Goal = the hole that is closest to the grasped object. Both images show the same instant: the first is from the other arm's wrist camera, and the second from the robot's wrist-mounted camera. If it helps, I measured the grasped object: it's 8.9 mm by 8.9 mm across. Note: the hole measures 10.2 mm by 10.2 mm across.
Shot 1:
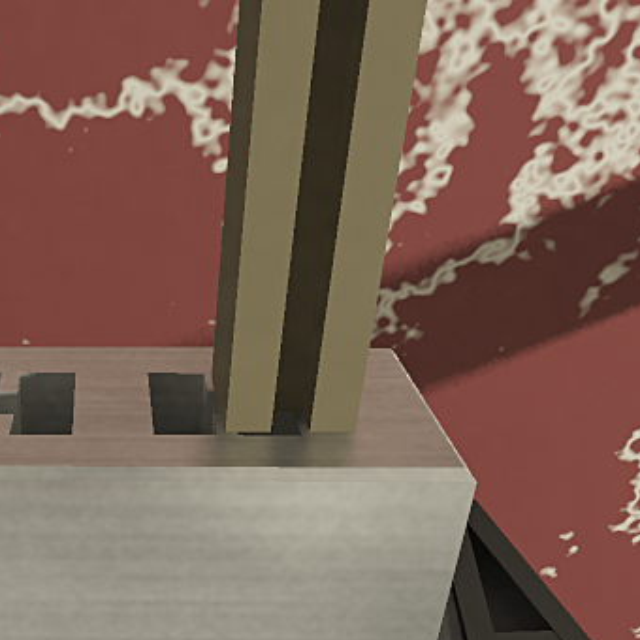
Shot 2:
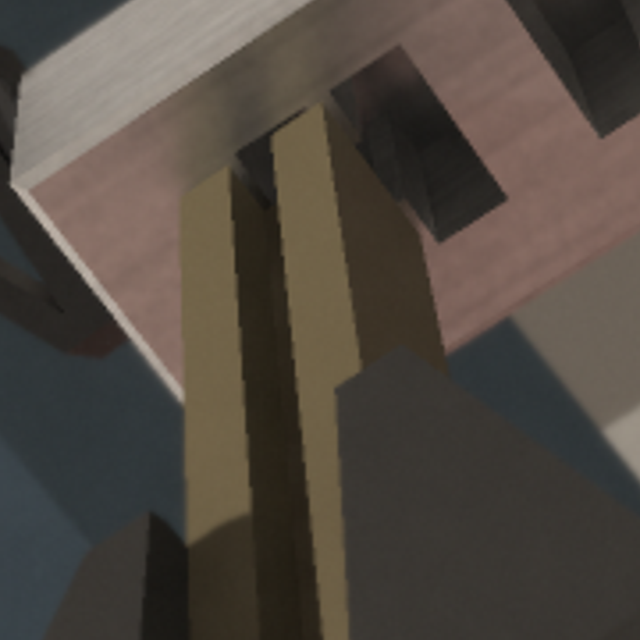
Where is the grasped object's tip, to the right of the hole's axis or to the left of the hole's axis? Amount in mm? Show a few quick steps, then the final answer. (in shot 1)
Tip at [279, 402], hole at [220, 402]
Gap along the axis ≈ 0.2 mm
Pushed straight in, it lands at [279, 404]
Its miss has a component of 59.1 px right
Scale that way ≈ 13.87 px/mm
Offset = 59.1 / 13.87 = 4.3 mm
=> 4.3 mm right
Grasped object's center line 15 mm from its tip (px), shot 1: [304, 193]
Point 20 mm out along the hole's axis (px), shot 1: [243, 112]
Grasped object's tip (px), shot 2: [300, 217]
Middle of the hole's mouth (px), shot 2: [372, 176]
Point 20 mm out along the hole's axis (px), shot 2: [399, 326]
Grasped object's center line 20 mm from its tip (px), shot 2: [318, 371]
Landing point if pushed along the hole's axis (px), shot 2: [300, 215]
